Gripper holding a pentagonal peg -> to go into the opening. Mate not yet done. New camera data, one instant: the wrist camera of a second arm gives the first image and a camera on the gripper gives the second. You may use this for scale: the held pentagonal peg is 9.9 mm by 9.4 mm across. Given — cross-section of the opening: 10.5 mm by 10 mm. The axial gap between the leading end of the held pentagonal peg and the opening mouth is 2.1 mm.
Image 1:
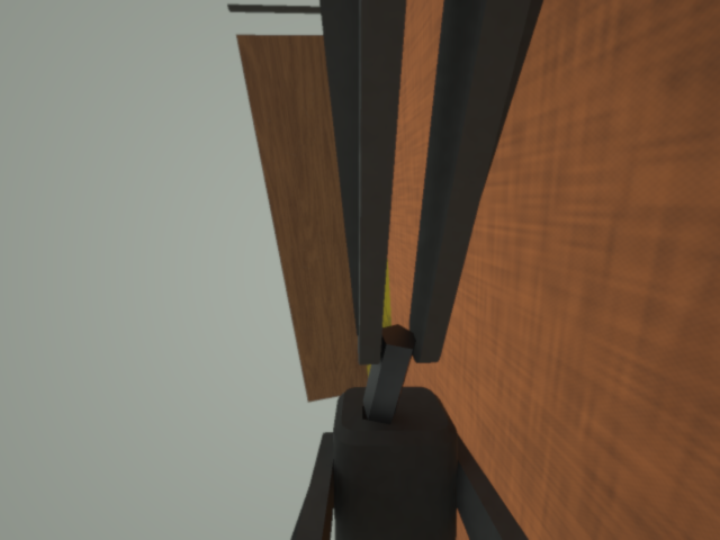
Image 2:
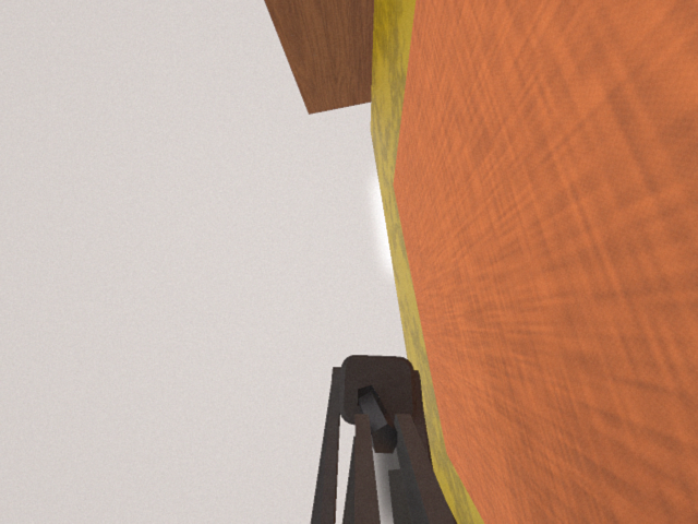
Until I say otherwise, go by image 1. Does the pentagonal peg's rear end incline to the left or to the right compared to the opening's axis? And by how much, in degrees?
Right, 10.8°
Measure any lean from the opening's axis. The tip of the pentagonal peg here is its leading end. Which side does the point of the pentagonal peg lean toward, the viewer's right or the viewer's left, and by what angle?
The viewer's left, 10.8°
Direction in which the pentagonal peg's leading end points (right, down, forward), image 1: [-0.16, 0.90, 0.40]
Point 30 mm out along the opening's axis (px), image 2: (372, 402)
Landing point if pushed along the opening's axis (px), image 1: (379, 416)
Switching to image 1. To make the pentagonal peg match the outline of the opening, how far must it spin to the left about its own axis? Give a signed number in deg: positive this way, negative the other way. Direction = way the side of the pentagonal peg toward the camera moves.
+13.5
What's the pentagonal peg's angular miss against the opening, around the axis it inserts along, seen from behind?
13.5 degrees counterclockwise
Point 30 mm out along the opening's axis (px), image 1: (376, 309)
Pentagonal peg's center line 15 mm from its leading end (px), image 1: (390, 368)
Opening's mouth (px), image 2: (367, 397)
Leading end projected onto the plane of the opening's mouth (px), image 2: (368, 403)
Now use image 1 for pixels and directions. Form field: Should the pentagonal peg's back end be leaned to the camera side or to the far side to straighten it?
The back end should be leaned 20.1° to the far side.
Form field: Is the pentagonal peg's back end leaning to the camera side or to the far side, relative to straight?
The back end leans 20.1° to the camera side.
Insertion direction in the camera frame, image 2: [0.02, 0.42, 0.91]
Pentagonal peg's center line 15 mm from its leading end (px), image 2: (377, 422)
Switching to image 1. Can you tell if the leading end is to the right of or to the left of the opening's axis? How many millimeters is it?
Right, 0.6 mm
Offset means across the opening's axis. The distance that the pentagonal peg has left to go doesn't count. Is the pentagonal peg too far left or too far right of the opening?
right
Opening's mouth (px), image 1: (377, 412)
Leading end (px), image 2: (369, 403)
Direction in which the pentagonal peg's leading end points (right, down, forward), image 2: [-0.13, 0.06, 0.99]
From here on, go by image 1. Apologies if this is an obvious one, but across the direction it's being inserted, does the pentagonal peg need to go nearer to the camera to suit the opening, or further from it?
further
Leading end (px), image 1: (379, 409)
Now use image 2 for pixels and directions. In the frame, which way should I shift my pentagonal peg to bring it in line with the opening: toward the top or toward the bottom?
top
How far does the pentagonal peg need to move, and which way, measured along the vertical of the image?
2.1 mm toward the top
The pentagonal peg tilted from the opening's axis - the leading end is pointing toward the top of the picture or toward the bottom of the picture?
Up
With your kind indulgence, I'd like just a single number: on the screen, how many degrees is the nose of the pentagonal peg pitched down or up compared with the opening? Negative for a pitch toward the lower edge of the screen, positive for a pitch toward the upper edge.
+20.9°
